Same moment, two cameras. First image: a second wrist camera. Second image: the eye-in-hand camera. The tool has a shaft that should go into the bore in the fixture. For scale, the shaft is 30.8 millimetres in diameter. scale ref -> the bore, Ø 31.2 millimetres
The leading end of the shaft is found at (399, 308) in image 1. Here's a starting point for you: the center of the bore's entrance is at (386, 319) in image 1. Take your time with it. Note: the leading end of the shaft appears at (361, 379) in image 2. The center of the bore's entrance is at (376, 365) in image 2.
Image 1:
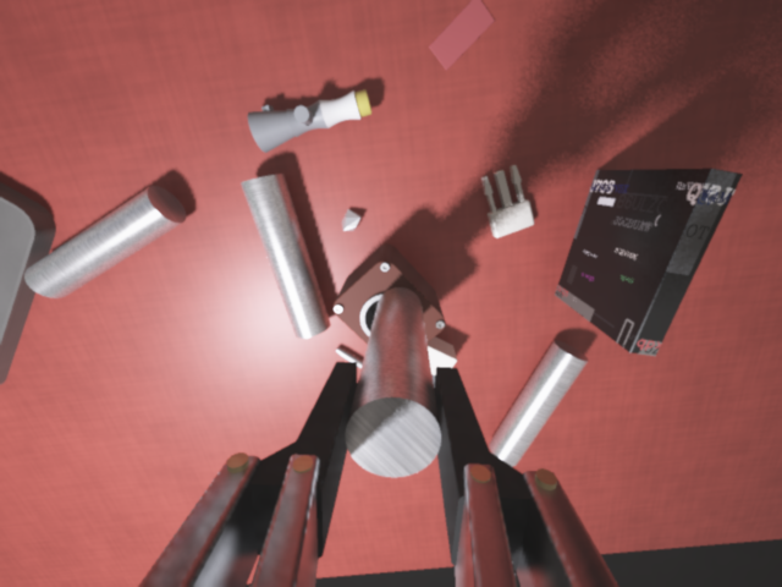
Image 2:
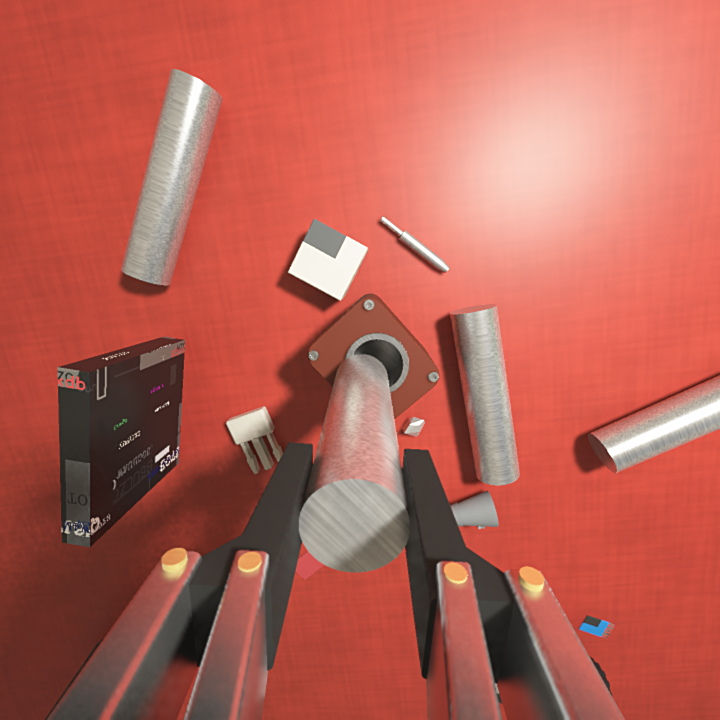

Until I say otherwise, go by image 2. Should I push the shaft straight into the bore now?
No. Swing the shaft's tail end 3 degrees up in the image, pivoting on its tip. Move the shaft 8.9 mm right and 8.4 mm up in the image. Then push it straight in.
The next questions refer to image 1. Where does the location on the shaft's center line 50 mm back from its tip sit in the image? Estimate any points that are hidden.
(397, 339)
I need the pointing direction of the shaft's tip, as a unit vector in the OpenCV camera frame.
[0.02, -0.28, 0.96]
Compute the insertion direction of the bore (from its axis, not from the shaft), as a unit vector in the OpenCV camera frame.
[0.00, -0.34, 0.94]
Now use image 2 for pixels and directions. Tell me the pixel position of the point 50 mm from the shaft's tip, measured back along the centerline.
(360, 414)
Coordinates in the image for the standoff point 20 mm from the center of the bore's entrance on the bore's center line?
(376, 373)
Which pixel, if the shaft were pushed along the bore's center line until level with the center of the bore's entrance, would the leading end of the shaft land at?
(361, 378)
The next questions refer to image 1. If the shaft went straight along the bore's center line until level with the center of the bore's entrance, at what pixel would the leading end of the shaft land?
(399, 308)
